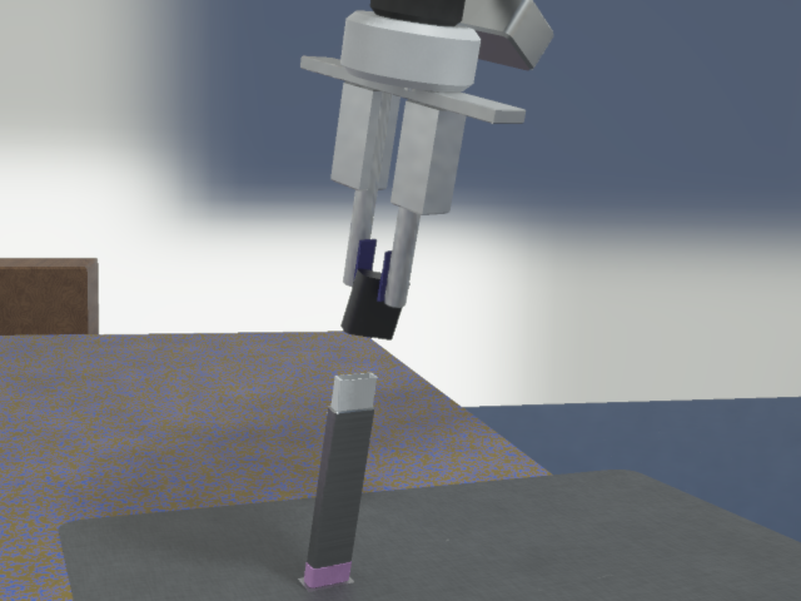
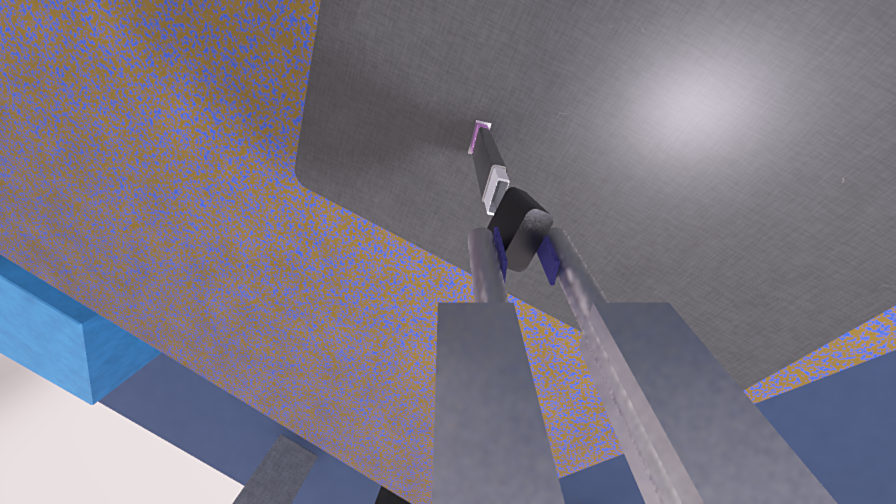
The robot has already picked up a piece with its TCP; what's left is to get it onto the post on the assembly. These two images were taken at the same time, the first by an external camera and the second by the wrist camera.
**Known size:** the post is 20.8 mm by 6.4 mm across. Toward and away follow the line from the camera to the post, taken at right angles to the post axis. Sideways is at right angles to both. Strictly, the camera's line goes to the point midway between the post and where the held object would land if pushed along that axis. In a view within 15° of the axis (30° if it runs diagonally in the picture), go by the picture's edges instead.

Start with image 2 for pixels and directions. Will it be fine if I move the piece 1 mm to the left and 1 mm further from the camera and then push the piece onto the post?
No. Tilt the piece's back end 8 degrees to the left and 4 degrees further from the camera, pivoting on its leading end. Roll it 11 degrees anticlockwise, as seen from its back end. Then make that move, and guide it straight on.
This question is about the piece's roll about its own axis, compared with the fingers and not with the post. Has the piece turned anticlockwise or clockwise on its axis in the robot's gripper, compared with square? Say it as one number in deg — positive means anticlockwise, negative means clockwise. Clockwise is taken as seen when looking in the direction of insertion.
-23
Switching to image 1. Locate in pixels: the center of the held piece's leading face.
(366, 333)
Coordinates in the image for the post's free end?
(356, 376)
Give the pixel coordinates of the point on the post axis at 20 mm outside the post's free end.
(361, 338)
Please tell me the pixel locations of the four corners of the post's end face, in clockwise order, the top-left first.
(334, 375), (371, 372), (377, 377), (340, 381)
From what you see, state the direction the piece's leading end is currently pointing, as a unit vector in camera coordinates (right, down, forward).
[-0.30, 0.91, 0.28]
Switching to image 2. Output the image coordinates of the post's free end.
(498, 197)
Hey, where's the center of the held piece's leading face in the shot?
(506, 214)
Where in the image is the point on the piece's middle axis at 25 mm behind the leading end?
(523, 236)
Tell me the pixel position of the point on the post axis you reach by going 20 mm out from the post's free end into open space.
(503, 215)
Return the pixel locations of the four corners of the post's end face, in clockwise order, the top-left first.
(498, 177), (510, 180), (497, 216), (486, 213)
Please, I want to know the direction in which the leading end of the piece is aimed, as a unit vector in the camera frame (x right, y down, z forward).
[-0.09, -0.45, 0.89]
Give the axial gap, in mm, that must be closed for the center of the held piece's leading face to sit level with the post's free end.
23 mm
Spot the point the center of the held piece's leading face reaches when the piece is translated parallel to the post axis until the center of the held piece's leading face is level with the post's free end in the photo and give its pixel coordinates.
(499, 194)
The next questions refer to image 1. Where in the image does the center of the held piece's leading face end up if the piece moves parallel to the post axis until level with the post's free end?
(359, 376)
